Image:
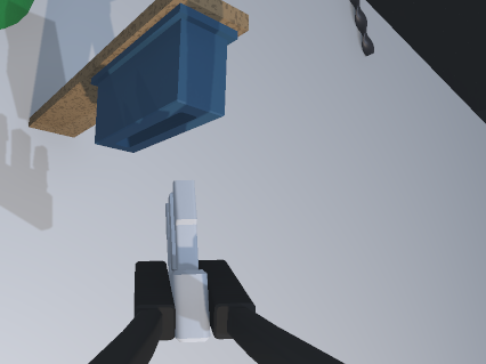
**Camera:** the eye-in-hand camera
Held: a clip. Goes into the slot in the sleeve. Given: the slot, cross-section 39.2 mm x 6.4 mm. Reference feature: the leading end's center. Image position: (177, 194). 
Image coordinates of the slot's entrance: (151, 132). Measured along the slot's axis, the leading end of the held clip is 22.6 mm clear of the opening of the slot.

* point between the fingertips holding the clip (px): (180, 274)
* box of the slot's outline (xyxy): [113, 111, 198, 147]
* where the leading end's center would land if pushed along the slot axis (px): (181, 116)

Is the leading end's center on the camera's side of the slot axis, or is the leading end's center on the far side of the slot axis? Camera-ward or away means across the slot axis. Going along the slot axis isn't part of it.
camera's side

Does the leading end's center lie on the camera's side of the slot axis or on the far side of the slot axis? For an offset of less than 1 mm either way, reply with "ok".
camera's side

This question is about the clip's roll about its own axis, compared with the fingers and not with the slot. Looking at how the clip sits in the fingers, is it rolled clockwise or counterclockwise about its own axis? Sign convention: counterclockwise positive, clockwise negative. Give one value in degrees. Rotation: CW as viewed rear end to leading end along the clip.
0

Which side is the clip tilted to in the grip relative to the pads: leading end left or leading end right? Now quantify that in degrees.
left, 1 deg

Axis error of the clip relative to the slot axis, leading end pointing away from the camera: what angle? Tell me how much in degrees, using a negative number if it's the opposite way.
1

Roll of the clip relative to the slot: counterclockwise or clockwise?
counterclockwise

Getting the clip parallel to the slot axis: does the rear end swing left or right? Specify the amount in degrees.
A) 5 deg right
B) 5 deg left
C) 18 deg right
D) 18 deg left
B

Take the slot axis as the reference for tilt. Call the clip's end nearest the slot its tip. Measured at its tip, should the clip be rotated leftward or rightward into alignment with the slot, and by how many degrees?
Rightward, 5°
